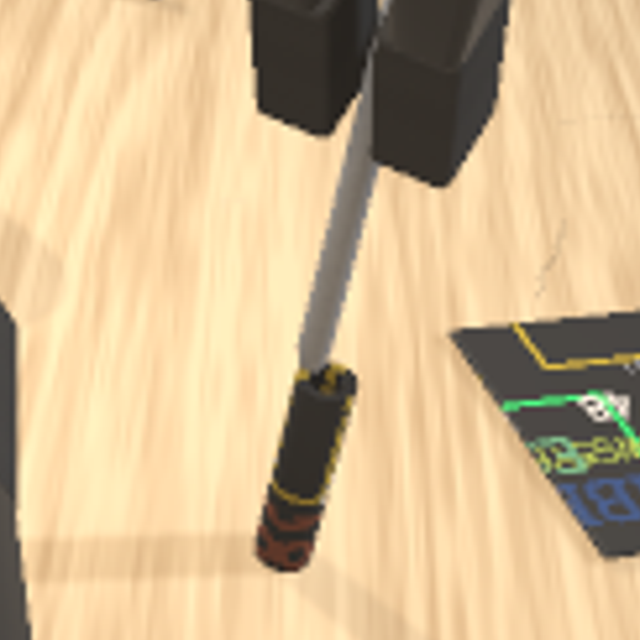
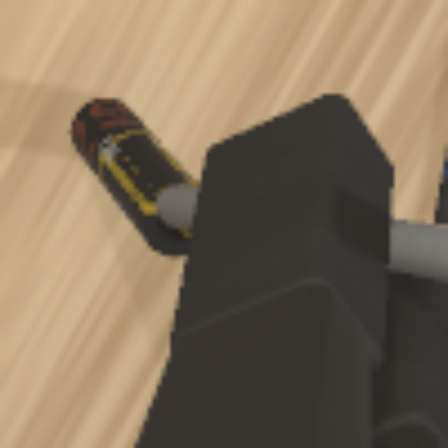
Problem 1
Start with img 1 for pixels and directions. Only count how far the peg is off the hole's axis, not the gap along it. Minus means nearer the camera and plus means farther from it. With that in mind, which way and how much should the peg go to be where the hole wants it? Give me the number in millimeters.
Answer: -0.8 mm
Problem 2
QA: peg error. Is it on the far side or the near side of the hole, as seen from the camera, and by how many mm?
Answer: Far side, 0.8 mm
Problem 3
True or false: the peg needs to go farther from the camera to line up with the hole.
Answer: False
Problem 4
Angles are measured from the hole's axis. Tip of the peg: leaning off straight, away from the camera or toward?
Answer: Toward
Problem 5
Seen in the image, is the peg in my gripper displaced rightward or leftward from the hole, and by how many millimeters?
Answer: Leftward, 2.4 mm
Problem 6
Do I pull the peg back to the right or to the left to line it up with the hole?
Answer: right
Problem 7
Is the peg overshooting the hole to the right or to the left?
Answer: left
